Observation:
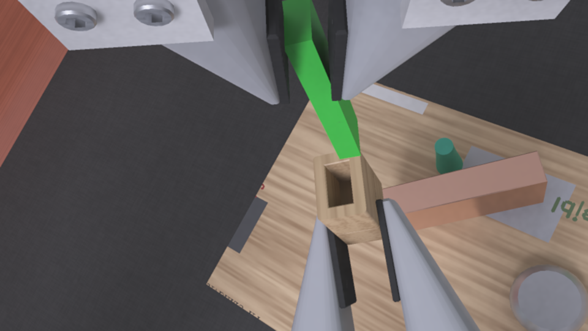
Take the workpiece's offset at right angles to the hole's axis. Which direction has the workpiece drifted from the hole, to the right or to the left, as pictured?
It has drifted to the right.

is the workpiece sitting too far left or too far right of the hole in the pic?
too far right

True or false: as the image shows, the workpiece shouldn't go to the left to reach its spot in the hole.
False

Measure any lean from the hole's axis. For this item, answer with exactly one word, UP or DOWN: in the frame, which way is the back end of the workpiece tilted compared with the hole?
UP

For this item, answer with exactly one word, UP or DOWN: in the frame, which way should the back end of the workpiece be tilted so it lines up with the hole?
DOWN

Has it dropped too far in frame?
No

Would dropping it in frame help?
Yes

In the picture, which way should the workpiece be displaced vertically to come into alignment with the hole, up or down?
Down

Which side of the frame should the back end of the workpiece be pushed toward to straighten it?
Left

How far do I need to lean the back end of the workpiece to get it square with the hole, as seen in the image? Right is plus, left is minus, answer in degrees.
-4°
